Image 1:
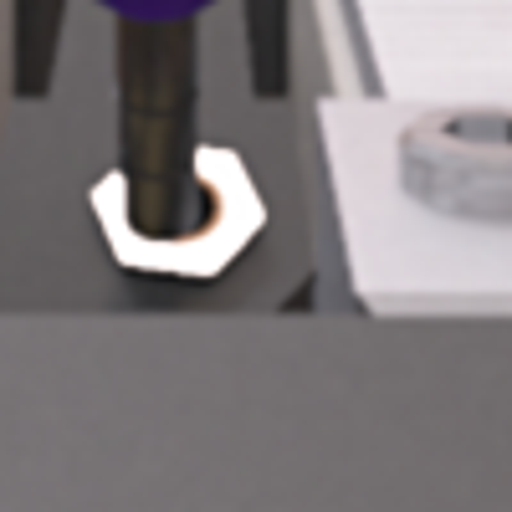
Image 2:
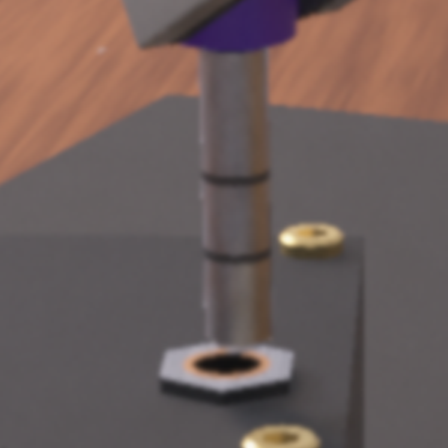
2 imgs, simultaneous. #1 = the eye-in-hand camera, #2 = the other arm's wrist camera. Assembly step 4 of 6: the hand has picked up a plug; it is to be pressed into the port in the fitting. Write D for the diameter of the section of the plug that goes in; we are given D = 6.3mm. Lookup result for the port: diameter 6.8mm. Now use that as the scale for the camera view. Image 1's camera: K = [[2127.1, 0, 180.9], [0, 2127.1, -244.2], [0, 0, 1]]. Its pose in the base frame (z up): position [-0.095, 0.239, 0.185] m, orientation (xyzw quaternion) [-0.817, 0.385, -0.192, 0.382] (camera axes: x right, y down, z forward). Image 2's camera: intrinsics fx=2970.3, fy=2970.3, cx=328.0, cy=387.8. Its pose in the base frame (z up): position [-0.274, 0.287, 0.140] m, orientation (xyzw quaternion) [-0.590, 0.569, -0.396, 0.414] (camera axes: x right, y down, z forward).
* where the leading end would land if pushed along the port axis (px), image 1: (159, 249)
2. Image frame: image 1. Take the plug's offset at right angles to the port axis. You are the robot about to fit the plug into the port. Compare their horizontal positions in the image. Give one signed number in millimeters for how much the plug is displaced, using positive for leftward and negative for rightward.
+1 mm
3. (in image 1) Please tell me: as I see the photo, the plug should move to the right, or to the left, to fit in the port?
To the right
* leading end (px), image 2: (239, 344)
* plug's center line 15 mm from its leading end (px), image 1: (158, 98)
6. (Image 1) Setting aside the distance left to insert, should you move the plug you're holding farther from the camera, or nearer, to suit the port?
Farther
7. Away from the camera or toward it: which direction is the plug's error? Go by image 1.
Toward the camera.
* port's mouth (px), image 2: (227, 364)
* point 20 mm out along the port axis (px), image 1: (183, 40)
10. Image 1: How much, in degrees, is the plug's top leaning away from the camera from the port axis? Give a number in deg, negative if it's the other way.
-1
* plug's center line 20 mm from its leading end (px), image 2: (235, 140)
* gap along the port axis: 4 mm
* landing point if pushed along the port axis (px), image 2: (240, 380)
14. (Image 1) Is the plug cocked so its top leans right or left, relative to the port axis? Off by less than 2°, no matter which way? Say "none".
none
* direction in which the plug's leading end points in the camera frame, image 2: [0.01, 0.93, 0.37]
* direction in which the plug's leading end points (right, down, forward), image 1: [0.00, 0.76, 0.65]
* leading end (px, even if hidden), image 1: (159, 221)
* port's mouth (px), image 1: (178, 206)
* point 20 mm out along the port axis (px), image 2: (223, 163)
